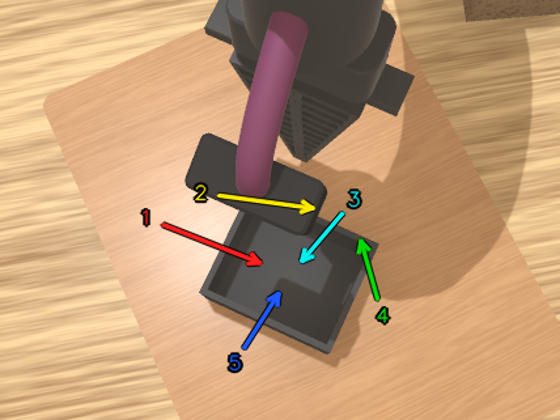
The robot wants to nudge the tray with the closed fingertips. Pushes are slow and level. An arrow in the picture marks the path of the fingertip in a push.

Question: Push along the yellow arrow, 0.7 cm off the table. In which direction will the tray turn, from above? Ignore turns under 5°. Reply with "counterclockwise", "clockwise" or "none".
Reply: clockwise
